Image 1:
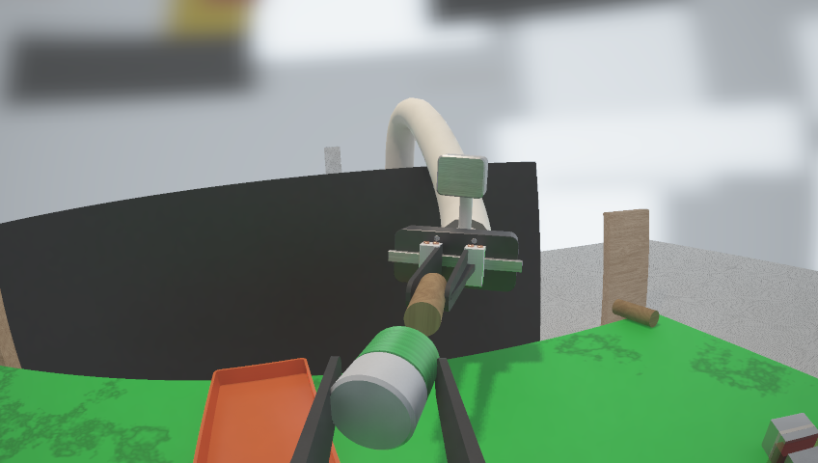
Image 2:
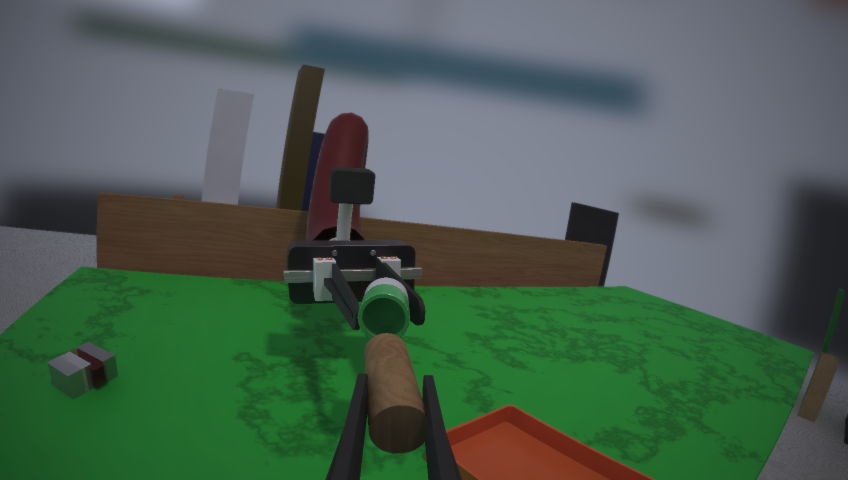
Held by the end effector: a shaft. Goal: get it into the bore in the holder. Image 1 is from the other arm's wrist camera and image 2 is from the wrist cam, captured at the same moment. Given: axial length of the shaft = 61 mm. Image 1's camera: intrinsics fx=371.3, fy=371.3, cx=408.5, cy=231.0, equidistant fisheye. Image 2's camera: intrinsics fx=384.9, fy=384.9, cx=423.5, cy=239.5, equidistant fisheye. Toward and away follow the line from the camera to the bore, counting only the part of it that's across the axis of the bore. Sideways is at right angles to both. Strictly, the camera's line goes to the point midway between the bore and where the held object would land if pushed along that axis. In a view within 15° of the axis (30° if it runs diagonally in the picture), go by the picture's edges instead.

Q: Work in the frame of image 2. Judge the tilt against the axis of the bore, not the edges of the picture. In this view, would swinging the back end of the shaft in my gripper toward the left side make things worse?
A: No
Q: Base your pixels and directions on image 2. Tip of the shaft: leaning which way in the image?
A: Left
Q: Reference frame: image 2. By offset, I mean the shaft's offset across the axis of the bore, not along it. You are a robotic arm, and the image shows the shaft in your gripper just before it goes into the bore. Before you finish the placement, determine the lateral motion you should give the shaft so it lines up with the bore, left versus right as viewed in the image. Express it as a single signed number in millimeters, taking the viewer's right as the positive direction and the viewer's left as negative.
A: -3 mm
